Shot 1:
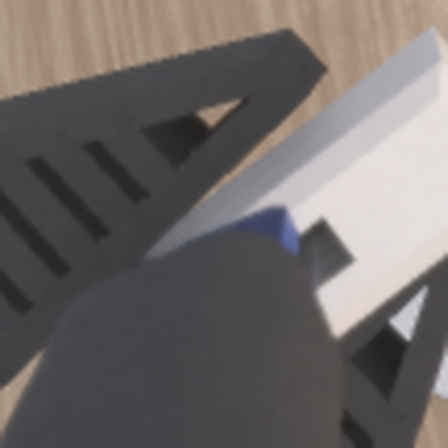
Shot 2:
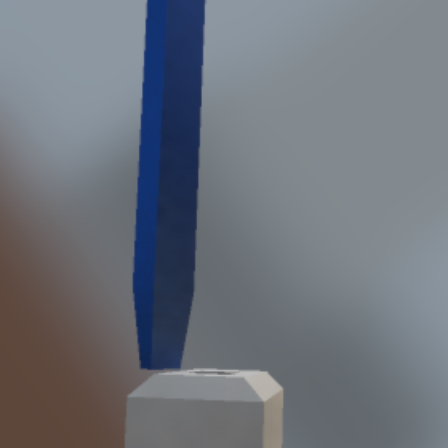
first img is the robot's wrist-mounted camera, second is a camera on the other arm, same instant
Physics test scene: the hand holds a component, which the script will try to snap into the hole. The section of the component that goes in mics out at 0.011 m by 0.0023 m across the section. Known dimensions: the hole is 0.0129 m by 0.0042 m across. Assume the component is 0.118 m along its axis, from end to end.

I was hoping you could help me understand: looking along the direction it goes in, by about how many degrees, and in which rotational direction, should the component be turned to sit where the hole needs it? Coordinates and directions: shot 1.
13.7° counterclockwise

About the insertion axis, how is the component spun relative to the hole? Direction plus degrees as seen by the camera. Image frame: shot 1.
CW 13.7°

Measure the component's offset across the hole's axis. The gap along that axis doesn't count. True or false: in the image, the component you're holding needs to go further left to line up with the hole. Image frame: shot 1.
False

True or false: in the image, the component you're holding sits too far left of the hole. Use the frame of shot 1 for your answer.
True

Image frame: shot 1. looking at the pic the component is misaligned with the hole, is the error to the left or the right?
to the left

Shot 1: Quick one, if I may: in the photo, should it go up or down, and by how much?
Down, 4 mm

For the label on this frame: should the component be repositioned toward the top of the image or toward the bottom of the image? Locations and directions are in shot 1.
Bottom
